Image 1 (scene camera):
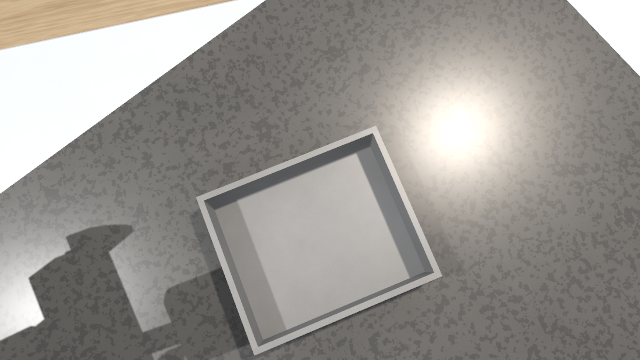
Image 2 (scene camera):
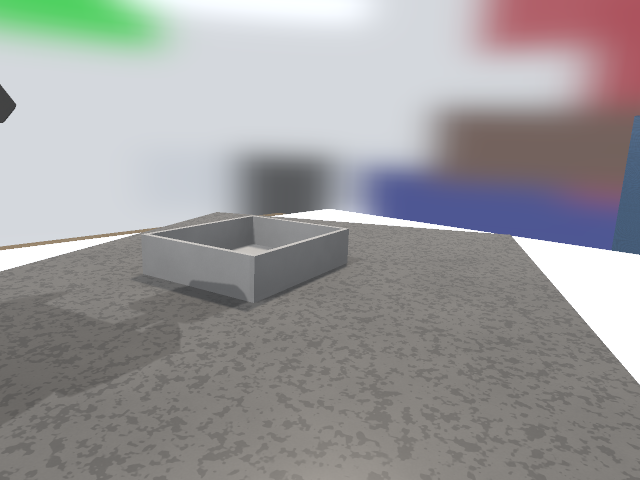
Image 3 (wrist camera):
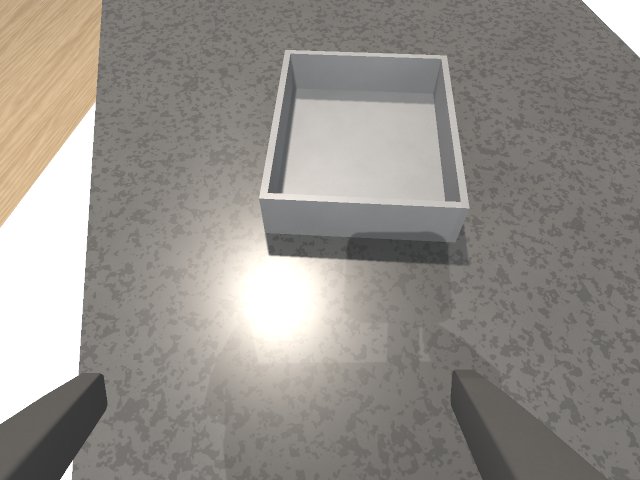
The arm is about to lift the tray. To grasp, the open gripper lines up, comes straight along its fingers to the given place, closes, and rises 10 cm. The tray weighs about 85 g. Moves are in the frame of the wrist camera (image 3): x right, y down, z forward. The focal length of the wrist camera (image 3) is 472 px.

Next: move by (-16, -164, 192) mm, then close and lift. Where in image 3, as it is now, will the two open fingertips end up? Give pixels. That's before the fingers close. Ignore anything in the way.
(215, 41) and (343, 40)

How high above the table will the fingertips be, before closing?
44 mm

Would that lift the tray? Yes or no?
No

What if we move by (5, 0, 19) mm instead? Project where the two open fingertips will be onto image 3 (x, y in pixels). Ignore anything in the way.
(155, 368) and (451, 365)

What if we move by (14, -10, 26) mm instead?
(191, 328) and (472, 325)

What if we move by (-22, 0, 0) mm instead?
(13, 389) and (359, 386)

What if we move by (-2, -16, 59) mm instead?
(174, 295) and (401, 293)
